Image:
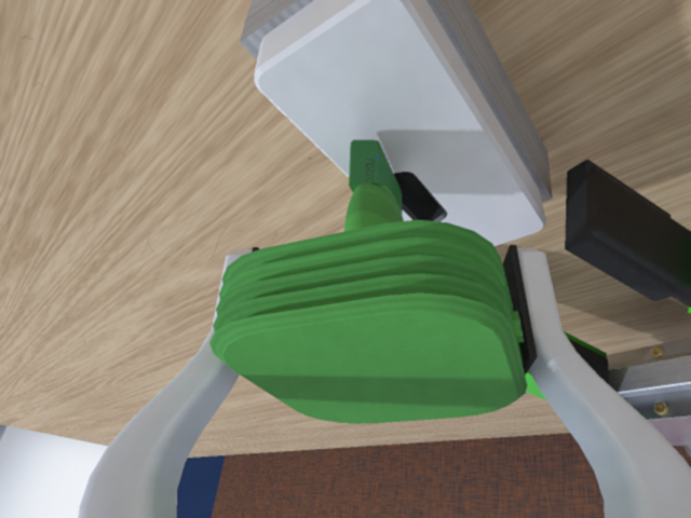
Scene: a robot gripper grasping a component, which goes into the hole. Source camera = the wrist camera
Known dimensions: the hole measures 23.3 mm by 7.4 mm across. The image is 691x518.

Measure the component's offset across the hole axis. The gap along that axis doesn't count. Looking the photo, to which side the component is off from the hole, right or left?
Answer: Left

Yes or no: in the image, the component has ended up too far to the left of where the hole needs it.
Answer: Yes

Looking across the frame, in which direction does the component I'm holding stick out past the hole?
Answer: To the left.

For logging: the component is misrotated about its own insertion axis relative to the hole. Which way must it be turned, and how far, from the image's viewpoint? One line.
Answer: counterclockwise 14 degrees

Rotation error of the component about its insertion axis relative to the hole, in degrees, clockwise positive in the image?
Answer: +14

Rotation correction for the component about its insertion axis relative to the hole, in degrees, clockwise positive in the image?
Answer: -14

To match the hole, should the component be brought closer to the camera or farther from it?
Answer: Farther

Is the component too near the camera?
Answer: Yes

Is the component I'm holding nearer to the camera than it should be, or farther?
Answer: It's nearer than it should be.
